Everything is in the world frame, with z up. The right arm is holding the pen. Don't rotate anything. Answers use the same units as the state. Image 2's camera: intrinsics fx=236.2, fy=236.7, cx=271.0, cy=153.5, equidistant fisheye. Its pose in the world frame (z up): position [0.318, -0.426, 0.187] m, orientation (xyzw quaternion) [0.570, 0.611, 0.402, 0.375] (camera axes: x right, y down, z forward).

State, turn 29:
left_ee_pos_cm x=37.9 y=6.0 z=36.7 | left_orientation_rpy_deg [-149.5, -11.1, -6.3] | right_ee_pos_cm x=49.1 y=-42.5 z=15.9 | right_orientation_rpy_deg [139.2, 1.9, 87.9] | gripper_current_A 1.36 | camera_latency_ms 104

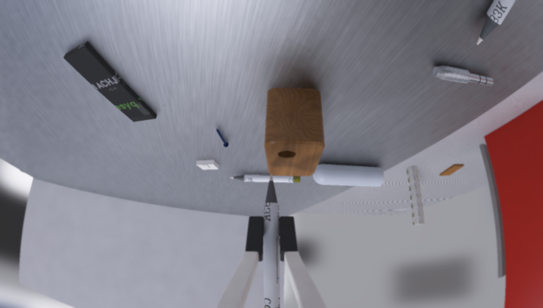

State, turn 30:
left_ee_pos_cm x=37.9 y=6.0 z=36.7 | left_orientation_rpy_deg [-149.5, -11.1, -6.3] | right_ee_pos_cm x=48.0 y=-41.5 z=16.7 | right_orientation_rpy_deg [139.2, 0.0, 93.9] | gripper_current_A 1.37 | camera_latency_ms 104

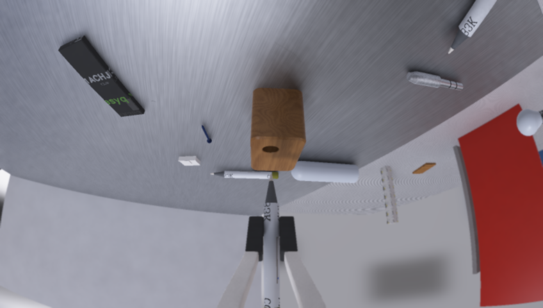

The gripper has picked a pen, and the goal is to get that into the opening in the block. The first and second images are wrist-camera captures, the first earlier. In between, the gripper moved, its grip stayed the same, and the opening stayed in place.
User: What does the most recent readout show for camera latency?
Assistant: 104 ms

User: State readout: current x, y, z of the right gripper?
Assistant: x=48.0 y=-41.5 z=16.7
